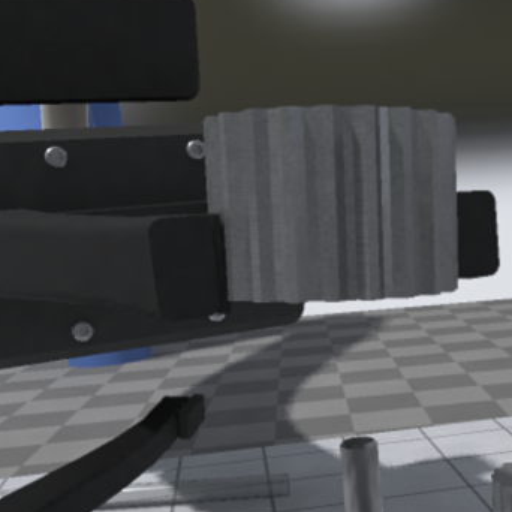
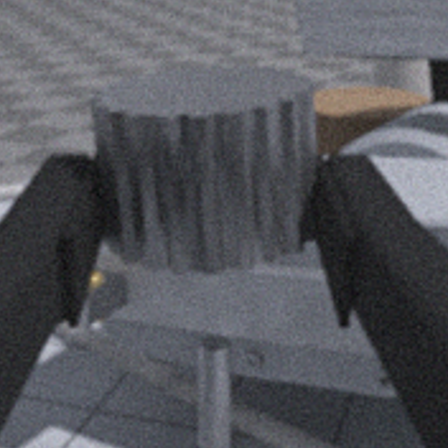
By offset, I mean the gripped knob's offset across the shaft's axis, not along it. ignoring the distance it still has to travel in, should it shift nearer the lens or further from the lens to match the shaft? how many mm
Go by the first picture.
nearer the lens, 2.8 mm
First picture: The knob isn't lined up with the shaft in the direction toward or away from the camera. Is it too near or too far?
Too far
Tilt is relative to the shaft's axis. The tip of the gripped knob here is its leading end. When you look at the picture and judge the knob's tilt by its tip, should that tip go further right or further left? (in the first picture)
The tip should go further right.
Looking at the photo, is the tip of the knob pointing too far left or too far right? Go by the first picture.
It's pointing too far left.
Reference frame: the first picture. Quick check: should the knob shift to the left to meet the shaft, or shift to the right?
It should shift to the right.
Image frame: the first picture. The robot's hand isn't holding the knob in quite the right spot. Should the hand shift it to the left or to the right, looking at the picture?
It should shift it to the right.
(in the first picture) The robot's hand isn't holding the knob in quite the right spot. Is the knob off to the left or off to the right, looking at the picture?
It's off to the left.
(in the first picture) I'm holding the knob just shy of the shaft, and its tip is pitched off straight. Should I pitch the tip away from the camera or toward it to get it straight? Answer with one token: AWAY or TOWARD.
AWAY
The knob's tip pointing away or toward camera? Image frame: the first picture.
toward
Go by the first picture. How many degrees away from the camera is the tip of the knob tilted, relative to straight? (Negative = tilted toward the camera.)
-2°
